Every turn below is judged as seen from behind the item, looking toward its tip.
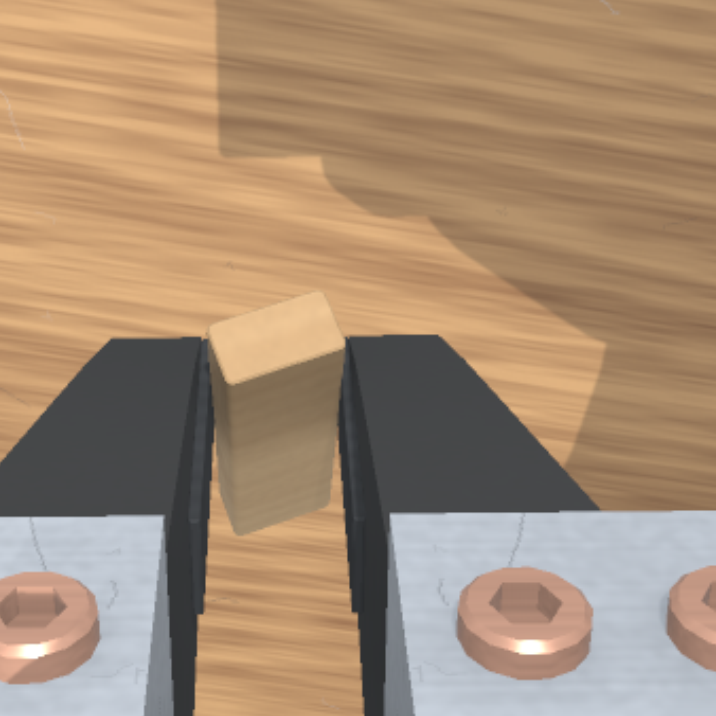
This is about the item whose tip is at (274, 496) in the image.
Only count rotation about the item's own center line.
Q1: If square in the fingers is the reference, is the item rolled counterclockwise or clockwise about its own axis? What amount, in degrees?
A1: counterclockwise, 19.4 deg
